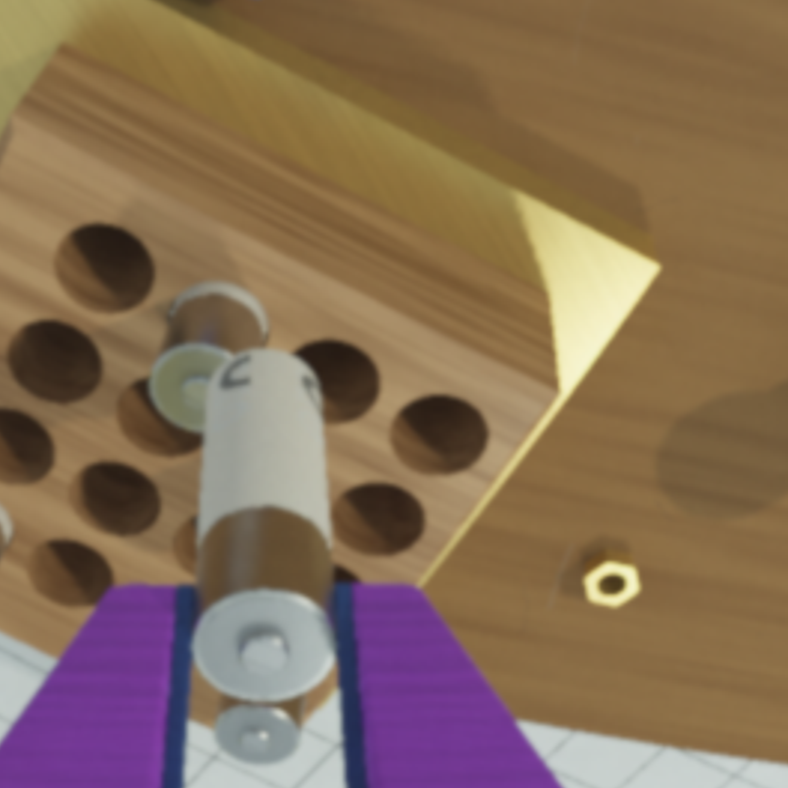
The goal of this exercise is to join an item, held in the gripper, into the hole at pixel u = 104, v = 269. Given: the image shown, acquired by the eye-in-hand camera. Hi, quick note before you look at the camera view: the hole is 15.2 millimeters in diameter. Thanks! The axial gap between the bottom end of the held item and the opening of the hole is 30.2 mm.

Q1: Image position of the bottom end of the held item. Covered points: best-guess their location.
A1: x=263, y=396
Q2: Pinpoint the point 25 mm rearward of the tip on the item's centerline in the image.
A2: x=263, y=507
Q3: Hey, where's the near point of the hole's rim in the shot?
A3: x=116, y=225
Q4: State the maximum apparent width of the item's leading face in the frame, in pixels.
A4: 113
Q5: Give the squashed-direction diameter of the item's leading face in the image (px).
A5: 97
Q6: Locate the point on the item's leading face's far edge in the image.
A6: x=247, y=442
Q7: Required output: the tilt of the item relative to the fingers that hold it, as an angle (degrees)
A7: 0.0
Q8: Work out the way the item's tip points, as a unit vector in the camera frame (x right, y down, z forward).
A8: [0.02, -0.33, 0.94]
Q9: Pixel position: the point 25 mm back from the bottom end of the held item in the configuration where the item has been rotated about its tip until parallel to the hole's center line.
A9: x=238, y=515
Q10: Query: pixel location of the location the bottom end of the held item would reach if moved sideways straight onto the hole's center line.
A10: x=55, y=377
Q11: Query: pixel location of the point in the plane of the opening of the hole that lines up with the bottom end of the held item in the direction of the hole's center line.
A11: x=287, y=283
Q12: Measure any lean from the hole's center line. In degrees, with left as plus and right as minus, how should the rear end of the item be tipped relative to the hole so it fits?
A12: +5.5°
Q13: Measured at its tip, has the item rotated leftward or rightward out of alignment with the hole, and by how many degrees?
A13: Leftward, 5.5°
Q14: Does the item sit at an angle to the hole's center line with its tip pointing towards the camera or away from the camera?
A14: Away
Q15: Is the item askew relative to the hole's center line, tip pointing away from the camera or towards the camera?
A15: Away
